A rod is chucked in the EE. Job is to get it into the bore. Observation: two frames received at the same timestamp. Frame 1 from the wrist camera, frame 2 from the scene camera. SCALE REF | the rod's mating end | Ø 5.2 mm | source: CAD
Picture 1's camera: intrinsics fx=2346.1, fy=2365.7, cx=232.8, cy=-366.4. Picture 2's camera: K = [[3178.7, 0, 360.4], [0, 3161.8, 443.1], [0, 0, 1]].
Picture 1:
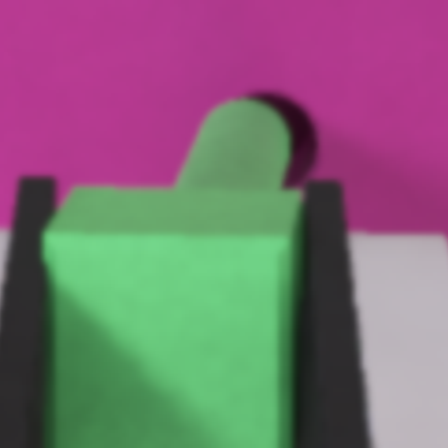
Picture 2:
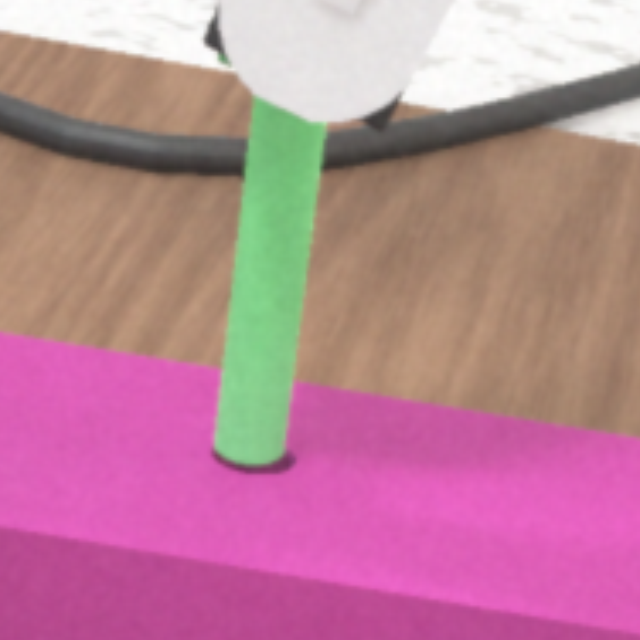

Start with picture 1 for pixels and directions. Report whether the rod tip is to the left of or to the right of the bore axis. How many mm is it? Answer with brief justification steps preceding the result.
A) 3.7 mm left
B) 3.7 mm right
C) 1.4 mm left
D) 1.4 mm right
Leading end at [244, 144], bore at [267, 145]
Gap along the axis ≈ 1.1 mm
Pushed straight in, it lands at [243, 140]
Its miss has a component of 24.1 px left
Scale that way ≈ 17.5 px/mm
Offset = 24.1 / 17.5 = 1.4 mm
So: C
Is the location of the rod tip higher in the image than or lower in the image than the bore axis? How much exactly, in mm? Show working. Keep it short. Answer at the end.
Leading end at [244, 144], bore at [267, 145]
Gap along the axis ≈ 1.1 mm
Pushed straight in, it lands at [243, 140]
Its miss has a component of 5.0 px toward the top of the picture
Scale that way ≈ 17.68 px/mm
Offset = 5.0 / 17.68 = 0.3 mm
So: 0.3 mm higher
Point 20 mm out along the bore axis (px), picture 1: [281, 232]
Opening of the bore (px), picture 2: [253, 455]
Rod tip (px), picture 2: [248, 449]
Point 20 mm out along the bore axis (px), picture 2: [286, 204]
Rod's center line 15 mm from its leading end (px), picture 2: [270, 269]
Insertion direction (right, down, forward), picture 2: [-0.13, 0.90, 0.41]
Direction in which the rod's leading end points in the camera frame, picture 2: [-0.12, 0.86, 0.50]
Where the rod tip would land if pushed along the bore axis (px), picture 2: [246, 462]
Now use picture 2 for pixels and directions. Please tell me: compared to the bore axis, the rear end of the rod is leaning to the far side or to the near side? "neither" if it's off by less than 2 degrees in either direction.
Near side
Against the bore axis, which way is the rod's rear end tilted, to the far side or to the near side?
Near side
